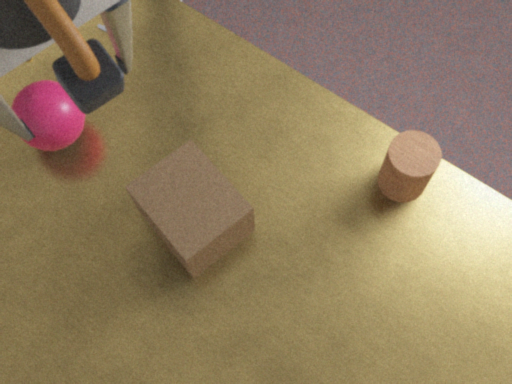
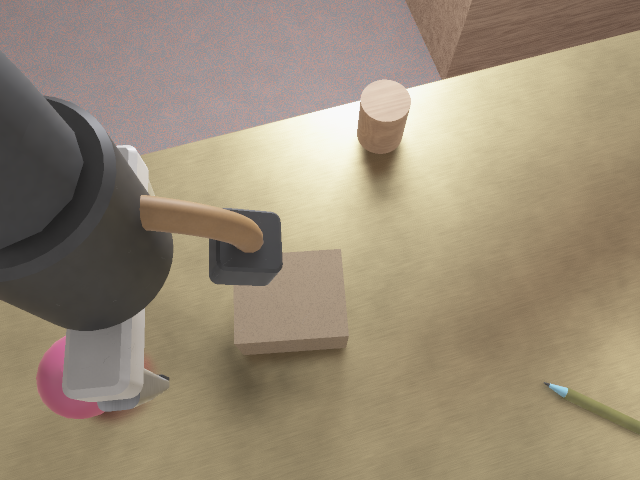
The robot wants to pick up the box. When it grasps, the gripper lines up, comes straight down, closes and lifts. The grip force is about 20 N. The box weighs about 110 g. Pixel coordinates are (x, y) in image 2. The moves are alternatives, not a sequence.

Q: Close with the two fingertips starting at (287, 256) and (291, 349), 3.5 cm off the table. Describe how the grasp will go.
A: It's held firmly, and lifts cleanly.

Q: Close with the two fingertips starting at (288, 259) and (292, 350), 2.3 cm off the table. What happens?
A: It's held firmly, and lifts cleanly.

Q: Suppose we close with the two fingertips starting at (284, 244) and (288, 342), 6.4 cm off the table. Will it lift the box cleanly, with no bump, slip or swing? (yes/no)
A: no

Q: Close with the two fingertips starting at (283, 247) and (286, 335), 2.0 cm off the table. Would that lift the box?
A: No

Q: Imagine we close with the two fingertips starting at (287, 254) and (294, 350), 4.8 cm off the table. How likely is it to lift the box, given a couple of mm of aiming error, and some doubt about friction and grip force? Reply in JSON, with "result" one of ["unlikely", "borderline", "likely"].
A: {"result": "borderline"}

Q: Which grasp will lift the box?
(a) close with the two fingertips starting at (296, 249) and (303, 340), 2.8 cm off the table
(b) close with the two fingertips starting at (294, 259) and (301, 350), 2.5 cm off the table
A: (b)

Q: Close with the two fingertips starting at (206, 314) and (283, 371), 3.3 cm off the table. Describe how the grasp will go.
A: It slips out as the fingers close.

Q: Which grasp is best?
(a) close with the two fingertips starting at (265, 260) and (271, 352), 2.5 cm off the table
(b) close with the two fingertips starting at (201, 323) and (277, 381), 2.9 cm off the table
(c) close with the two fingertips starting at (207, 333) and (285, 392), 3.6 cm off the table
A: (a)
